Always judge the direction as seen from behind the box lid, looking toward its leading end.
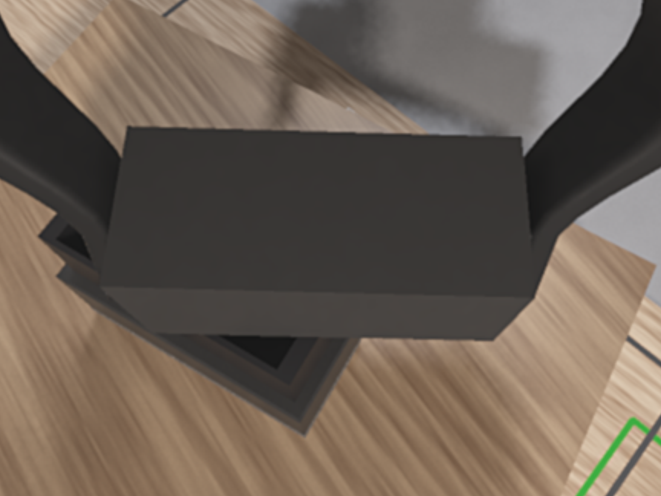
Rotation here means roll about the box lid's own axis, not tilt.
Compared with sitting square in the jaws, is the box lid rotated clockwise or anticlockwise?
Clockwise
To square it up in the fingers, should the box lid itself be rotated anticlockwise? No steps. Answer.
Yes
